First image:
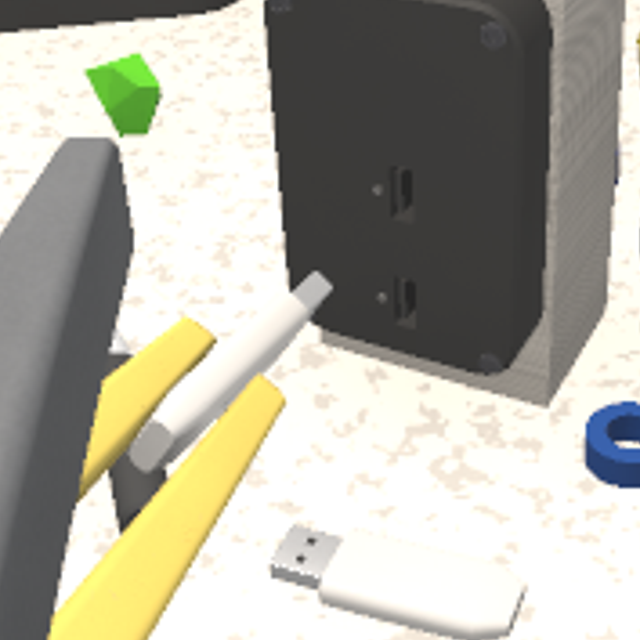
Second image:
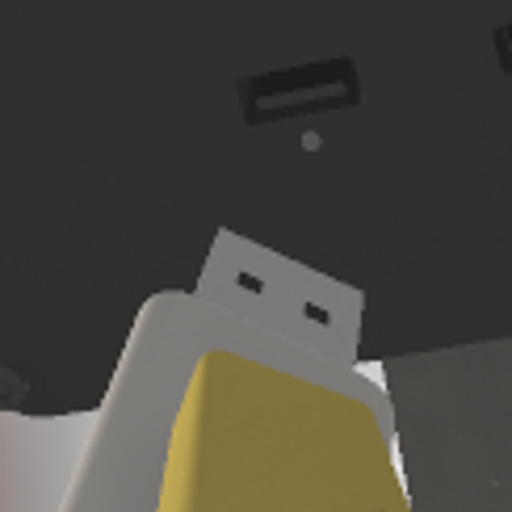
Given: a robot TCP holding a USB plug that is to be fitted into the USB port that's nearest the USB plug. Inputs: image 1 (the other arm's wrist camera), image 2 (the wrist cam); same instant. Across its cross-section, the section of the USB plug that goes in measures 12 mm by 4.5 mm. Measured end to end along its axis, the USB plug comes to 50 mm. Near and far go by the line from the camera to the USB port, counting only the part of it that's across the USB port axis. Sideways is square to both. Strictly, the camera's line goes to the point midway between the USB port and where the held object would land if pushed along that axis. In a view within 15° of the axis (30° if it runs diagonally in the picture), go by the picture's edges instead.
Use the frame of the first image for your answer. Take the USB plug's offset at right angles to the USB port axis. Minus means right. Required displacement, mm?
1 mm

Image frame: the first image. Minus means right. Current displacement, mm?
-1 mm

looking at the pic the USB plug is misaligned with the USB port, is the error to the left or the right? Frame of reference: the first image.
to the right

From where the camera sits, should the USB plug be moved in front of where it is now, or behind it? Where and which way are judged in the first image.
behind

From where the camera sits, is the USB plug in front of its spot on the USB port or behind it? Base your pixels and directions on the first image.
in front

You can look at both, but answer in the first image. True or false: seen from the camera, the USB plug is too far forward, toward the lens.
True

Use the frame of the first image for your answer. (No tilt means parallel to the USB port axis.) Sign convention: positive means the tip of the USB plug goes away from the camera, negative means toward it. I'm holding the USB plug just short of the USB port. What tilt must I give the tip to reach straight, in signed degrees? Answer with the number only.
-5

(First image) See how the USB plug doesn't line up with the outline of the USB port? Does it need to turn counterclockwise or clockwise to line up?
counterclockwise

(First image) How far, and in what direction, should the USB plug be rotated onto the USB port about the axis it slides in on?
34 degrees counterclockwise
